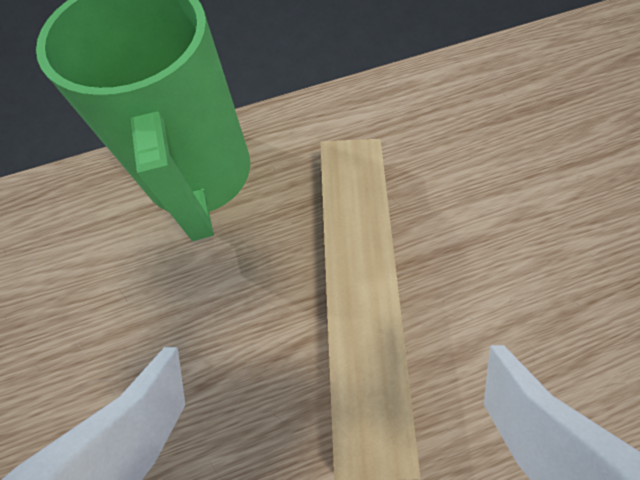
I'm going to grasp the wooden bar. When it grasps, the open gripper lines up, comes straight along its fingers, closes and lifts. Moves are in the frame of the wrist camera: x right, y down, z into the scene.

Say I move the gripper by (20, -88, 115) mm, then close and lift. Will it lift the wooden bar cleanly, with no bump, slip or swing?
Yes.

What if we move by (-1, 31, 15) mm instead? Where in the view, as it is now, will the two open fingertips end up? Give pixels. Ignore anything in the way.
(192, 453) and (464, 453)

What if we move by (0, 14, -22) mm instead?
(151, 464) and (524, 465)

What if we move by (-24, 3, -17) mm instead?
(69, 411) and (421, 411)

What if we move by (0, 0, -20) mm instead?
(154, 404) and (520, 404)

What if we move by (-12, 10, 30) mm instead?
(177, 376) and (420, 375)

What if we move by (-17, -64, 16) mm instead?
(150, 179) and (418, 174)

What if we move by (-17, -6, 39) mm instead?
(173, 329) and (402, 328)
